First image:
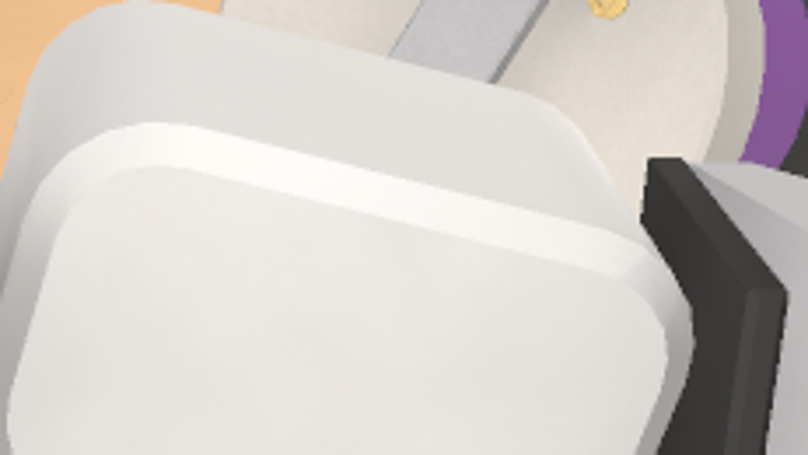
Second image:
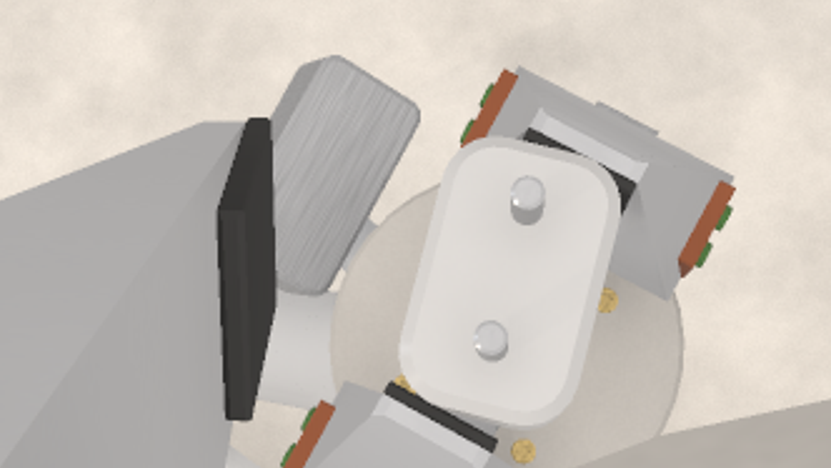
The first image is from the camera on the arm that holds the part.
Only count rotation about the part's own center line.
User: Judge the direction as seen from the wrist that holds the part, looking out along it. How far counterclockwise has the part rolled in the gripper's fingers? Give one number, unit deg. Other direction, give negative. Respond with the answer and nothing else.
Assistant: -14
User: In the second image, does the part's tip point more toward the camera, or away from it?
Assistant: Toward
